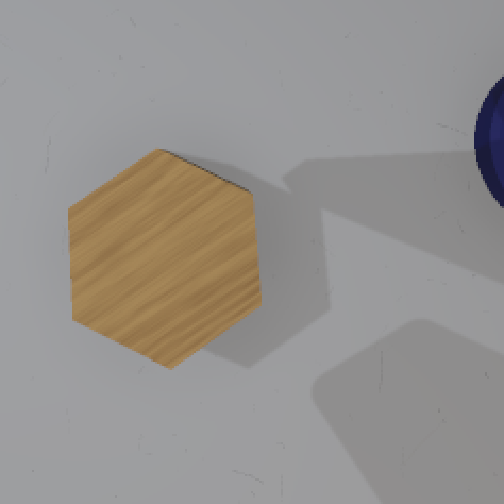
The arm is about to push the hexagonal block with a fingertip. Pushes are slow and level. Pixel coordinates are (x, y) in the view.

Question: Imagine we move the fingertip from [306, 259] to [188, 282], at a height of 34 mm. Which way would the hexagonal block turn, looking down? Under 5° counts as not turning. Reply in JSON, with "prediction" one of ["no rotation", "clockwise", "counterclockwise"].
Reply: {"prediction": "clockwise"}
